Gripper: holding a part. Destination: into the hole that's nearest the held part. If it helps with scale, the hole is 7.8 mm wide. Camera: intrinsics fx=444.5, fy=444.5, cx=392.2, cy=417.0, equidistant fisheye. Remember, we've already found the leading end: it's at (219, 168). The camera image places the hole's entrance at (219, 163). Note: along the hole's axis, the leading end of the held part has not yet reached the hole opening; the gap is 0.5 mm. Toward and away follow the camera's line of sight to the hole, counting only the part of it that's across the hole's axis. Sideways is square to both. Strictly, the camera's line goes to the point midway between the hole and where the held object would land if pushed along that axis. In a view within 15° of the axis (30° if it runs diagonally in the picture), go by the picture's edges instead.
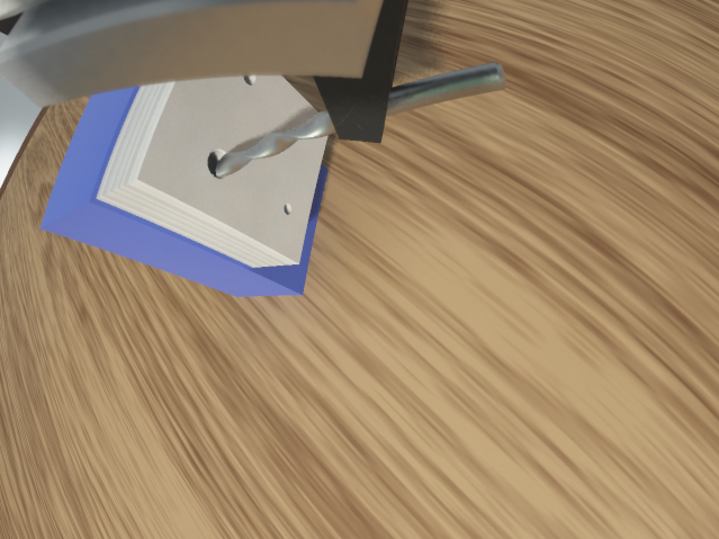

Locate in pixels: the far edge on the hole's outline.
(228, 160)
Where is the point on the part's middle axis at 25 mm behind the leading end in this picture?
(290, 136)
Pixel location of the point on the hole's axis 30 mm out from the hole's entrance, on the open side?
(307, 140)
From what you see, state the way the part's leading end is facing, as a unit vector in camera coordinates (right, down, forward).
[-0.89, -0.01, 0.45]
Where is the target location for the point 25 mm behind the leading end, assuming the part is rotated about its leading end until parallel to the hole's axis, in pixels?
(291, 148)
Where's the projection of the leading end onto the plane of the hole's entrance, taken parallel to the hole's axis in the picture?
(218, 168)
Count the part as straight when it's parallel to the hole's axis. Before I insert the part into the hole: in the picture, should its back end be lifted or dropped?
Dropped
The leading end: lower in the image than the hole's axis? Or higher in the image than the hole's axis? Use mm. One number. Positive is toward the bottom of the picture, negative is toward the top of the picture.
+1
